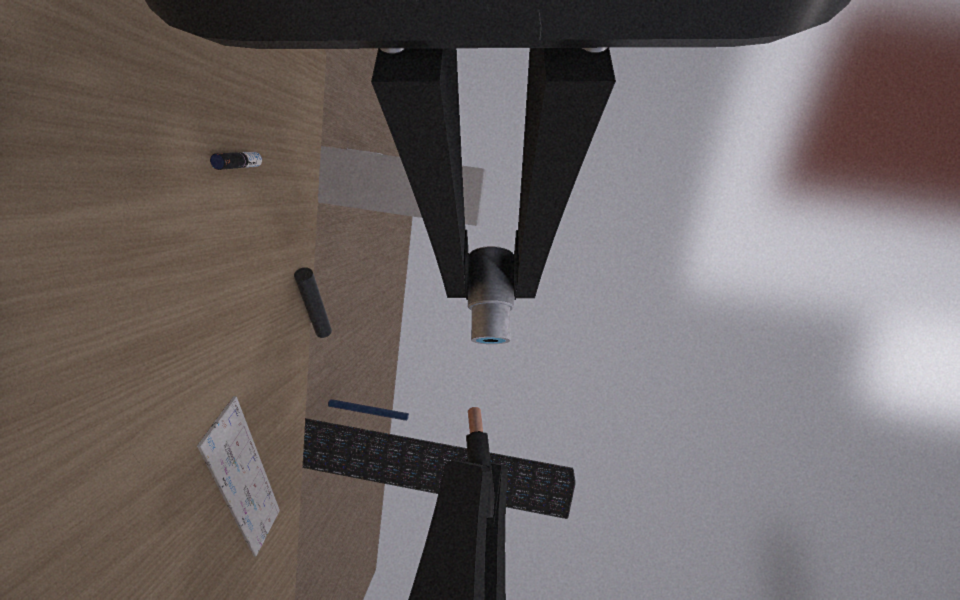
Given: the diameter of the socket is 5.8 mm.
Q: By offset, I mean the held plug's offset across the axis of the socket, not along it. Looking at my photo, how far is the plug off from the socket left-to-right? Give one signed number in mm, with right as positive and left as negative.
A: -6.1 mm
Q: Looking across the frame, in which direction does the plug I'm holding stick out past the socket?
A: To the left.
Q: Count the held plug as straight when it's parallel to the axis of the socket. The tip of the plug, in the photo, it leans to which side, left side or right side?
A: left
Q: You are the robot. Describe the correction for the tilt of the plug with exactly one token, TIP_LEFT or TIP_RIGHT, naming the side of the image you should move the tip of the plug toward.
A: TIP_RIGHT
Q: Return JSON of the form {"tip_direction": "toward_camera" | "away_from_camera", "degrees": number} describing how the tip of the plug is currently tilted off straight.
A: {"tip_direction": "away_from_camera", "degrees": 12.2}
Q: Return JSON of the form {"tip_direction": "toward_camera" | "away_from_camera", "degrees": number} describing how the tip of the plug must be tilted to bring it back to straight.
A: {"tip_direction": "toward_camera", "degrees": 12.2}
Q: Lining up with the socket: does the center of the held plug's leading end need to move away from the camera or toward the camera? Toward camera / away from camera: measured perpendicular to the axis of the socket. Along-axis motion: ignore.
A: toward
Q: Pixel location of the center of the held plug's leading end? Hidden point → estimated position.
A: (473, 408)
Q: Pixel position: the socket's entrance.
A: (490, 340)
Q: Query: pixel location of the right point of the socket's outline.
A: (498, 340)
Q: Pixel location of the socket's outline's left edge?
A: (482, 340)
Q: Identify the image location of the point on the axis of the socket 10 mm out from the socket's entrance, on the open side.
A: (490, 368)
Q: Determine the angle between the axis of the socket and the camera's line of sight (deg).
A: 78.5°
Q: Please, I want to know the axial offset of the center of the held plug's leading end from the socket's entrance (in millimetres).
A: 21.7 mm
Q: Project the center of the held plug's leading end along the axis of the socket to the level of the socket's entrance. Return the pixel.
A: (474, 356)
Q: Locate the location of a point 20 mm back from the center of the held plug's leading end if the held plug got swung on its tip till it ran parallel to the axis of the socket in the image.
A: (473, 459)
